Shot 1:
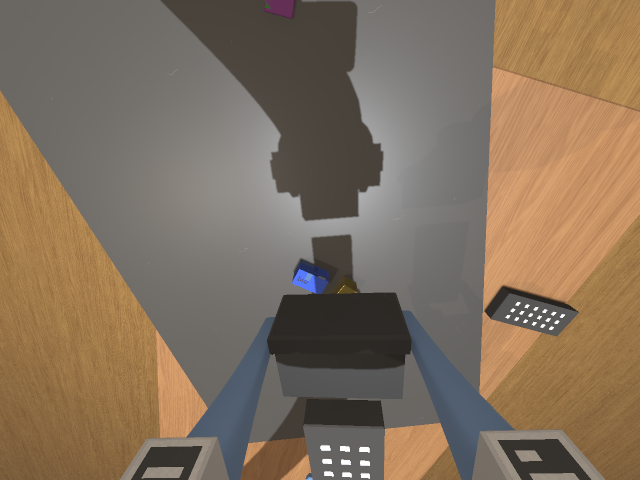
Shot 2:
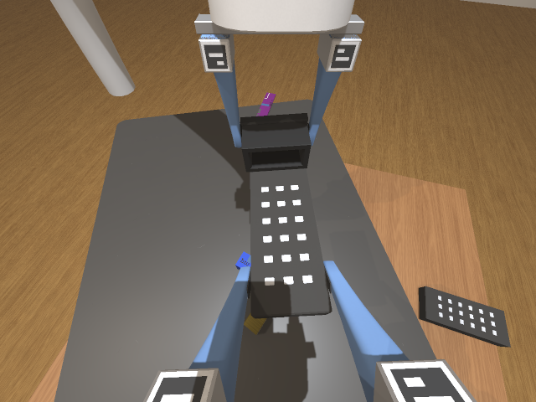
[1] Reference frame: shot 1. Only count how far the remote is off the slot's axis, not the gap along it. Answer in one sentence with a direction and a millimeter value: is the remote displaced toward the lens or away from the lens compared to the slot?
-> It is displaced 5.7 mm toward the lens.
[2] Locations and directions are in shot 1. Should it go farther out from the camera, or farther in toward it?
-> Farther out from the camera, 5.7 mm.
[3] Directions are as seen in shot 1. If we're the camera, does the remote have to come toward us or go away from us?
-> away from us
